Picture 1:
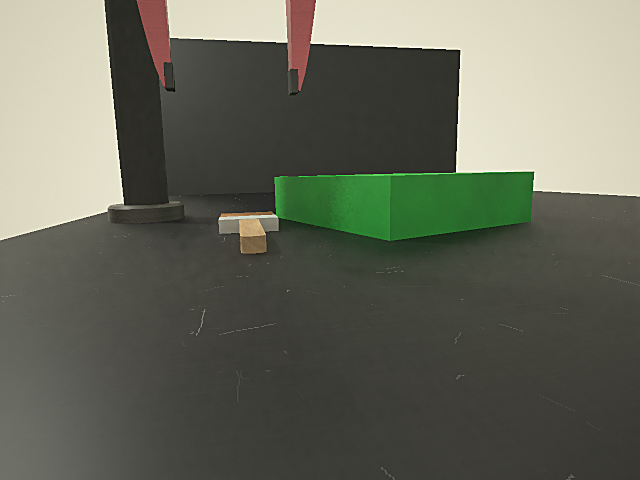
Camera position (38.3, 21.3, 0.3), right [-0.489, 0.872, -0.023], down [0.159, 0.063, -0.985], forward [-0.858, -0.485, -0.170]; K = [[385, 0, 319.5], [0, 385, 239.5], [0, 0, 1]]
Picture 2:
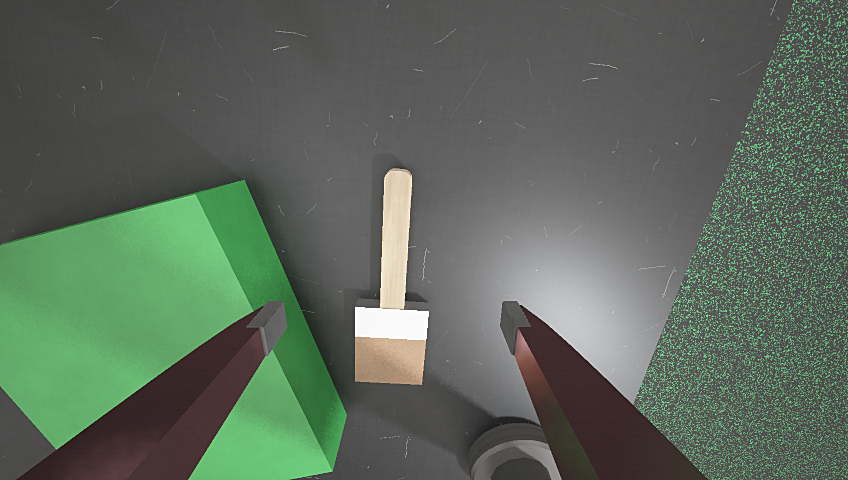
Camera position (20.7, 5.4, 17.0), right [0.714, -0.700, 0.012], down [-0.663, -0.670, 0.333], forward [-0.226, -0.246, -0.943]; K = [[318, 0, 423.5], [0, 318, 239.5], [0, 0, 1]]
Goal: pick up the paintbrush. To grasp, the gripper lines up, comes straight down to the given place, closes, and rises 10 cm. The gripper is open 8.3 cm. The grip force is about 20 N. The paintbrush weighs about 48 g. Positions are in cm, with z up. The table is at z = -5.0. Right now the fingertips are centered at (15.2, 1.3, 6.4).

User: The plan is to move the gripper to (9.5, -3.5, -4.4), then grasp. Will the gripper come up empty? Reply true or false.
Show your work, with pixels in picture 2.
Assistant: Open fingertips: (345, 318) and (451, 318)
Their height above the table: 0.6 cm
Way in: clear.
The fingers overlap it by 0.7 cm from their tips.
Width at the pads: 5.5 cm
Once gripped, the pads press on it head-on.
Weight: about 48 g
Center of mass: (392, 309), 0.9 cm horizontally from the middle of where it's gripped
The pads can hold that.
Answer: false
